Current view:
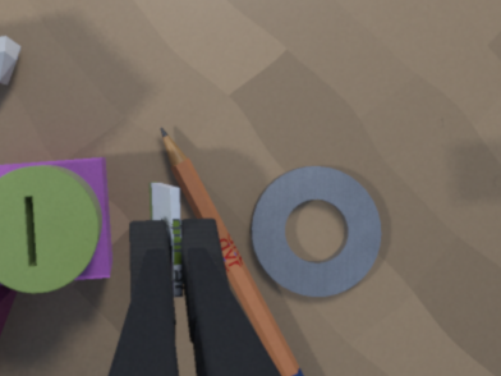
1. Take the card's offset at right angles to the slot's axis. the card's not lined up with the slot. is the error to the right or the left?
to the right
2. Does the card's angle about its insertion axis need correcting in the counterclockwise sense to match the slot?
Yes.
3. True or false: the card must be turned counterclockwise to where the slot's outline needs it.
True
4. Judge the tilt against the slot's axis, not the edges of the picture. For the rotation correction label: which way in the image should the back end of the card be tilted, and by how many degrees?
Left, 7°
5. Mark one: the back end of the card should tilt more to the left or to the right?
left
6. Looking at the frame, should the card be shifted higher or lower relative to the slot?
Lower
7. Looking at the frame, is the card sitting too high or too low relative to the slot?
Too high
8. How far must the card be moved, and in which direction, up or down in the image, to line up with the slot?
7 mm down
